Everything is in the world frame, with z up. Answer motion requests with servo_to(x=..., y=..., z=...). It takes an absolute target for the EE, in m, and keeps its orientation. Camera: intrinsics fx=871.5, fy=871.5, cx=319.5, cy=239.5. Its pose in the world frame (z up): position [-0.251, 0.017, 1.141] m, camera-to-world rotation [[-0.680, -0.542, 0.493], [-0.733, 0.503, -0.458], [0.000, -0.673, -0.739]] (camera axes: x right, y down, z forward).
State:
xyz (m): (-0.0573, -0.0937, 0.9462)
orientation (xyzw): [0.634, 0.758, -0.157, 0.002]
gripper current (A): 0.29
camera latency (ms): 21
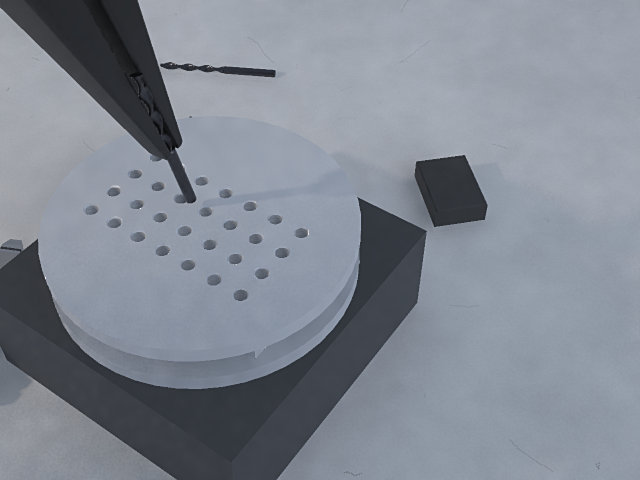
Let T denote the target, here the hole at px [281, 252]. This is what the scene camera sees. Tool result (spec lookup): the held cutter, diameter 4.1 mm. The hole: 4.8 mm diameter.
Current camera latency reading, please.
21 ms
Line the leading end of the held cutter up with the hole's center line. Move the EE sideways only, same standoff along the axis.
servo_to(x=-0.0959, y=-0.1029, z=0.9462)
